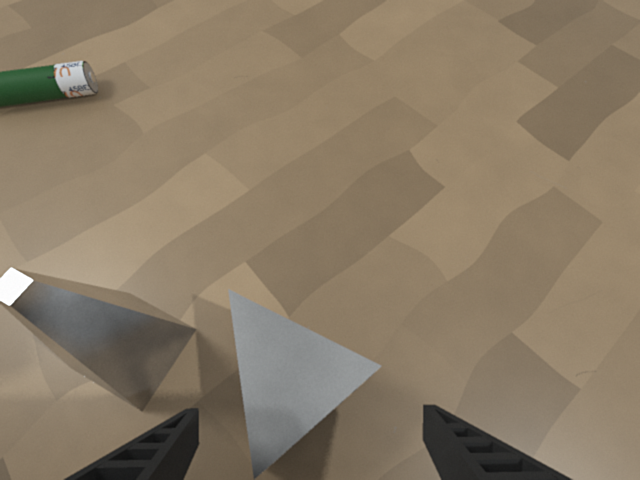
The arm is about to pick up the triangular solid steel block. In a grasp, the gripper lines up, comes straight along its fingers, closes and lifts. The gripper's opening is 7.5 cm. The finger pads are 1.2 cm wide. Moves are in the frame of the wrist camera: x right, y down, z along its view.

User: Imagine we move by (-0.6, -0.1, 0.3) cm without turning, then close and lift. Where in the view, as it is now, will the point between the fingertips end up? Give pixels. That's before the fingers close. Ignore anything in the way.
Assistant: (294, 418)

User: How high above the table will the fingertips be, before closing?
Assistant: 4.8 cm

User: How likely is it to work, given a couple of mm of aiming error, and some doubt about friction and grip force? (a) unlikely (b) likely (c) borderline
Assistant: a
